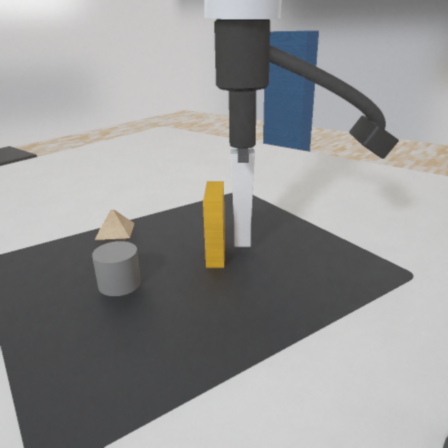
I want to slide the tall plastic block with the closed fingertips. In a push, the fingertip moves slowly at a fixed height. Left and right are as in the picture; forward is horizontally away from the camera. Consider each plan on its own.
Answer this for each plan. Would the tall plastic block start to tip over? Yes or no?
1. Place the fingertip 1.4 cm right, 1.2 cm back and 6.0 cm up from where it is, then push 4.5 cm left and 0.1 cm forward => Yes
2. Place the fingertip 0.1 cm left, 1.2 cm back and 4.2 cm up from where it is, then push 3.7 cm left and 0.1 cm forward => Yes
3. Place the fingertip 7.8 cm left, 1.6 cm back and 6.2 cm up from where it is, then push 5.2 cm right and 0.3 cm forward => Yes
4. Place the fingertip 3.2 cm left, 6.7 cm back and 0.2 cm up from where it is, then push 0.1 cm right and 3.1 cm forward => No
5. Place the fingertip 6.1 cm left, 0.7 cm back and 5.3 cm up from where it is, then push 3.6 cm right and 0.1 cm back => Yes
